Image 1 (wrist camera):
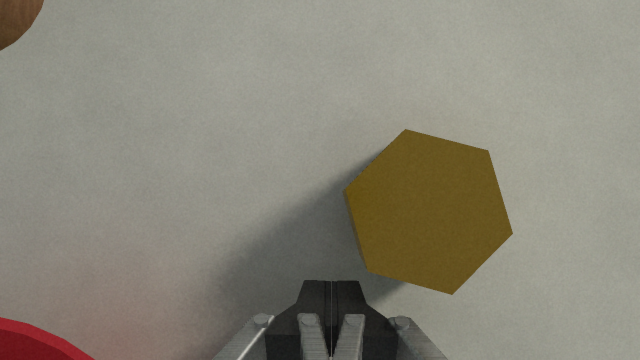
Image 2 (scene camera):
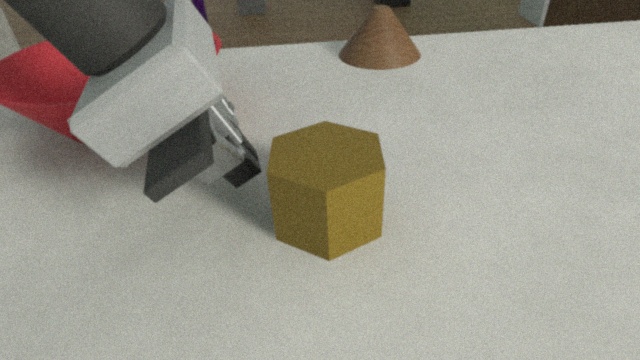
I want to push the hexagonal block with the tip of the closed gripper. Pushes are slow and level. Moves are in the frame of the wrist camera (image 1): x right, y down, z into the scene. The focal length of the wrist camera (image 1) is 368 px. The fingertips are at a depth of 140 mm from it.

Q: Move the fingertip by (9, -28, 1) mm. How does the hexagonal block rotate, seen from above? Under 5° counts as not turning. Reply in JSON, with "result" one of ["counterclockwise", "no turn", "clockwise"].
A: {"result": "clockwise"}

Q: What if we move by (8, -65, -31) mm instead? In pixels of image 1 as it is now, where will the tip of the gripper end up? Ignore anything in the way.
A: (360, 111)
